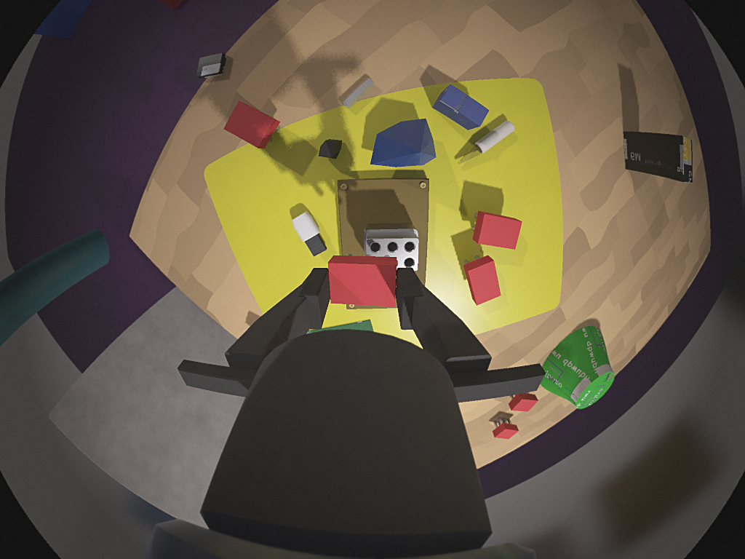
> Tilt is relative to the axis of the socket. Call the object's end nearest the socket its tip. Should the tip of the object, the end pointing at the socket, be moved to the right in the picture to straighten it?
No
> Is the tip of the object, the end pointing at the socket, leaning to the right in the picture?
Yes
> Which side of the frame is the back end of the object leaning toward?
Left
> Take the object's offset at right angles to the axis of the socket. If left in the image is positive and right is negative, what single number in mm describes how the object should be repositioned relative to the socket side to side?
-17.0 mm
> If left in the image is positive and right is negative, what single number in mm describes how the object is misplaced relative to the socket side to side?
+17.0 mm
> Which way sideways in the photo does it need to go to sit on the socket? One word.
right
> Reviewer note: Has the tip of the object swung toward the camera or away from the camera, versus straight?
The tip has swung 3° away from the camera.
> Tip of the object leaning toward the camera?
No
